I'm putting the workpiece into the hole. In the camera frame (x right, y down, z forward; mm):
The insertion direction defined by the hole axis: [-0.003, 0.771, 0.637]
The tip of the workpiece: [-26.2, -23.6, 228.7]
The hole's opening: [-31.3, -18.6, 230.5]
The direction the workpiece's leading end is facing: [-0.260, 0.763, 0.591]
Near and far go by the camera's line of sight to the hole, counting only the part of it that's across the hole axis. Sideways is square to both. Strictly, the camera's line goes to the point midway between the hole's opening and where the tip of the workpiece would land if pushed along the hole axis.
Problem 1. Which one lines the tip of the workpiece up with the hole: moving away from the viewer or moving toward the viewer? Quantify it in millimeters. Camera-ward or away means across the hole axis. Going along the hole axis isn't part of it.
toward, 1.0 mm
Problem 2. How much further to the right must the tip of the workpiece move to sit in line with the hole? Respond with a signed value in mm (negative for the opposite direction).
-5.4
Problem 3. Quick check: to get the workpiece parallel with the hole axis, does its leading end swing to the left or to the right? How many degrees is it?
right, 15°
